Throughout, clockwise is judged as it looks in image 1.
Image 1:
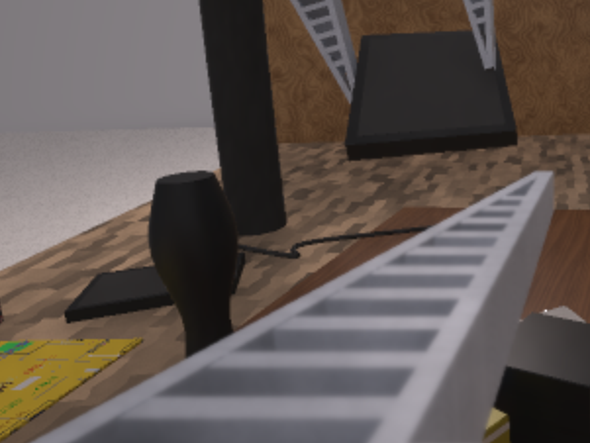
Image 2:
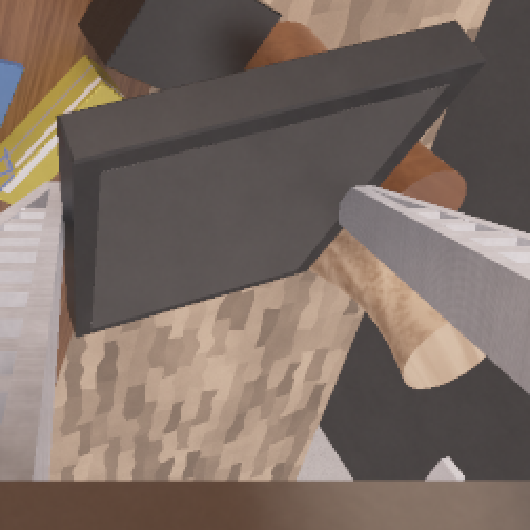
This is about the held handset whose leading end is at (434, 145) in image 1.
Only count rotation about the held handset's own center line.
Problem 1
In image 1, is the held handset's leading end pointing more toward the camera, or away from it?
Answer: toward
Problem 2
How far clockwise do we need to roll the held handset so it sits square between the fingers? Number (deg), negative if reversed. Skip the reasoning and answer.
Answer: -15.9
